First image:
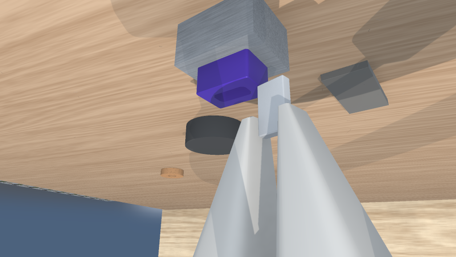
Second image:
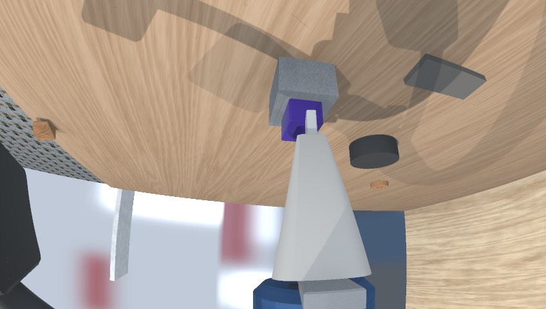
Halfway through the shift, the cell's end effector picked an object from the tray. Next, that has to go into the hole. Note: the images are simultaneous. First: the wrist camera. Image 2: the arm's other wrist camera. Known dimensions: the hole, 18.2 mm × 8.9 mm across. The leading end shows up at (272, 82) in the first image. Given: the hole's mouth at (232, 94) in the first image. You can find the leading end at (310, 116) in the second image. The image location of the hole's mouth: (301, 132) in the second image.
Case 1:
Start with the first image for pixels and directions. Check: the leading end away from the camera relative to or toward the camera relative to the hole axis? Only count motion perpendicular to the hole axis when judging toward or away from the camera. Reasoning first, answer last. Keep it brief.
The first image: leading end at (272, 82), hole at (232, 94)
The second image: leading end at (310, 116), hole at (301, 132)
Let g be the gap along the axis, d the offset away from the first image's camera, and s the offset to the right in the first image
s ≈ 18.7 mm
In the first image it looks -5.6 mm out along the axis: 0.89 g + 0.46 d - 0.03 s = -5.6
In the second image it looks 5.3 mm across the axis (right is positive): 0.71 d + 0.7 s = 5.3
Solving: g = 0.0 mm, d = -11.0 mm
Answer: Toward

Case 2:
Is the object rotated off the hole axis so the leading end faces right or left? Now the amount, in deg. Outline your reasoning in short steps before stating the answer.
Leading end at (272, 82)
20 mm back along its center line: (274, 124)
If it were straight, that would be at (274, 124)
The difference has a component of 0.0 px right
At about 2.42 px/mm, that's 0.0 / 2.42 = 0.0 mm
Its rear end leans asin(0.0 / 20) = 0° that way
Answer: 0°

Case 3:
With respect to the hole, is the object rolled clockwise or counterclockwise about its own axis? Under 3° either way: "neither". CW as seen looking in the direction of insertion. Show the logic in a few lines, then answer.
Across its leading end, its midline runs from (261, 87) to (285, 76)
Matched to the hole, that would run from (259, 86) to (286, 77)
So it's rolled about 12° counterclockwise
Answer: Counterclockwise

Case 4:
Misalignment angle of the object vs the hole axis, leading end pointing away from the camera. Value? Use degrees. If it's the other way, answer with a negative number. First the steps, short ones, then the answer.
If it were straight, the object would be seen about 60° from end-on
It's seen about 60° from end-on
Its rear end leans 60 - 60 = 0°
Answer: 0
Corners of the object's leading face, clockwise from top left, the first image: (258, 85), (282, 74), (287, 78), (264, 88)
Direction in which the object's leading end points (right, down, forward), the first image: [0.01, -0.93, 0.36]
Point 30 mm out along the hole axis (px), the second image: (302, 179)
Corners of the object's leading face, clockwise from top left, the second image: (307, 109), (314, 109), (312, 121), (305, 121)
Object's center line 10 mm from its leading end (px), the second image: (311, 132)
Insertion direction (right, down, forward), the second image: [0.02, -0.94, 0.35]
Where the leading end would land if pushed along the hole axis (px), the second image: (310, 115)
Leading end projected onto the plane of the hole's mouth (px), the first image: (272, 81)
